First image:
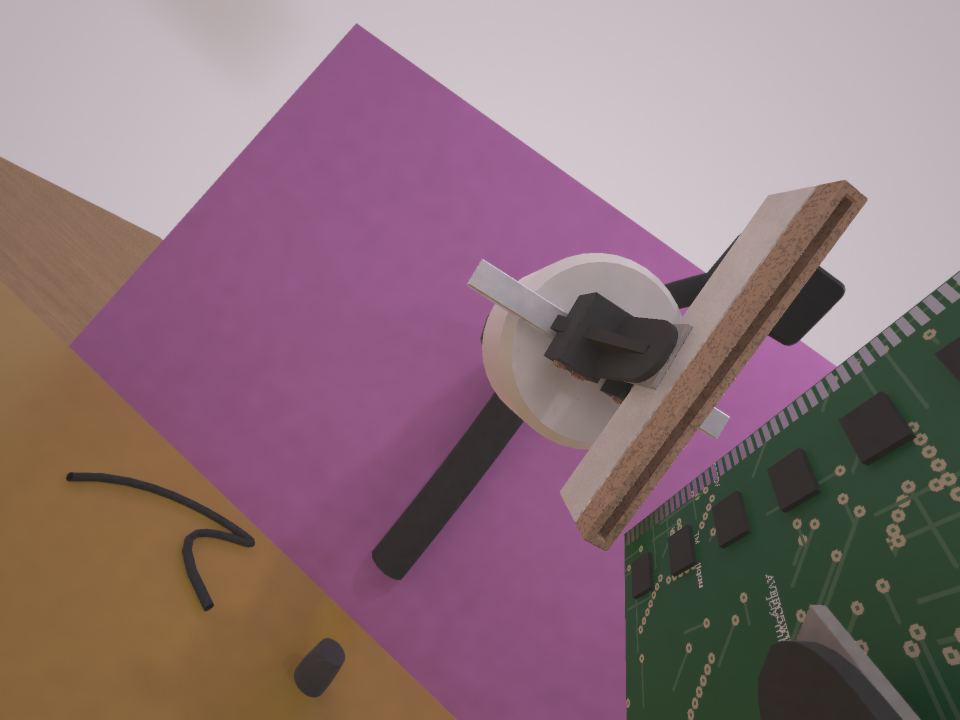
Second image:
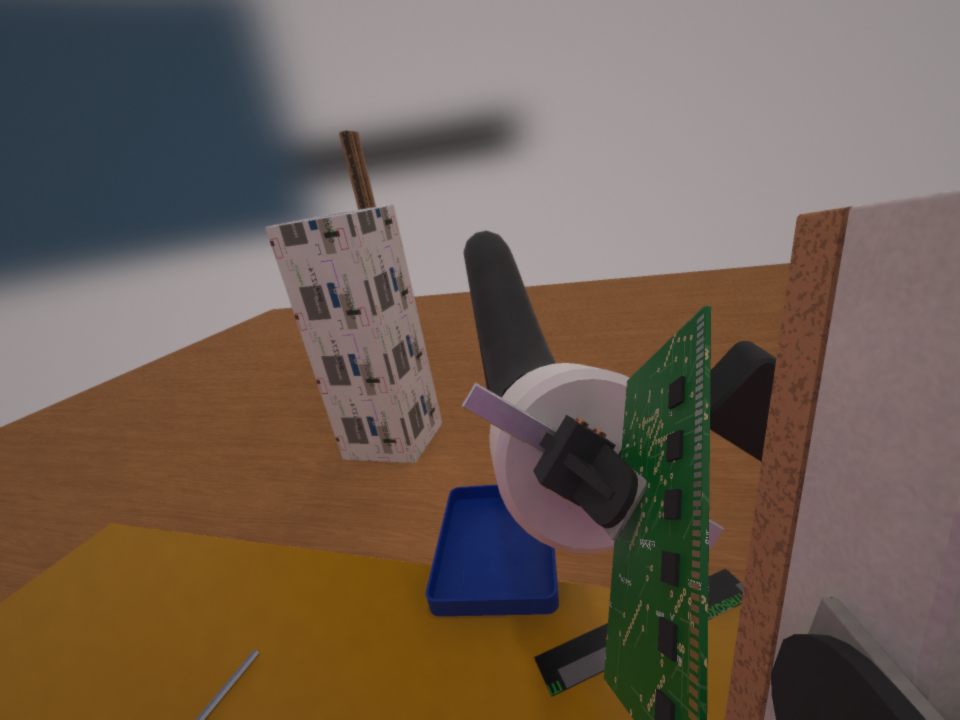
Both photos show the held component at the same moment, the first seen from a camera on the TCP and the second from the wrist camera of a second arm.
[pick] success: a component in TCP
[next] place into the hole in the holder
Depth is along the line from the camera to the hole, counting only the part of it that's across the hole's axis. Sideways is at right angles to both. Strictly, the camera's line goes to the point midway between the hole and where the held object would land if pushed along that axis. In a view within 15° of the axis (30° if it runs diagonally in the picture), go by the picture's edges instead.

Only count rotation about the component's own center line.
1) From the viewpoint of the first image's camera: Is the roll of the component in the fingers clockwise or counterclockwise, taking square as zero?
Clockwise

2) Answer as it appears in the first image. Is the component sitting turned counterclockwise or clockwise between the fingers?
Clockwise
